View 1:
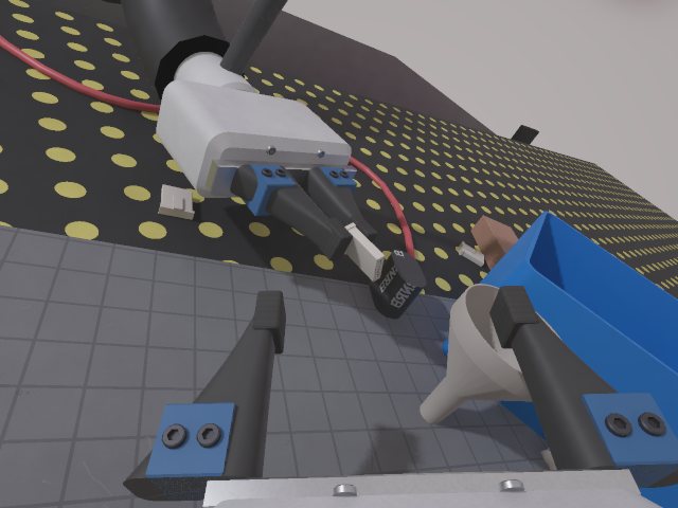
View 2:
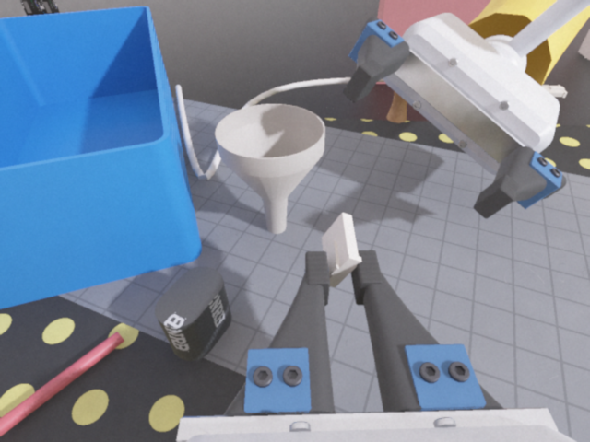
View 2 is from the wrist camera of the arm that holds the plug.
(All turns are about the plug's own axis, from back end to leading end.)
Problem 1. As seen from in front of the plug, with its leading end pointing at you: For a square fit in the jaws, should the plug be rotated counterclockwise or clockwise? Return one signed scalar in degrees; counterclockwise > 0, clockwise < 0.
-26

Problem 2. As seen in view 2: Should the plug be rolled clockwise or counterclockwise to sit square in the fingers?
Counterclockwise

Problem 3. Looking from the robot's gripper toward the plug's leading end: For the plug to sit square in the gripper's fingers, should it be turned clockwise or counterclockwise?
Counterclockwise
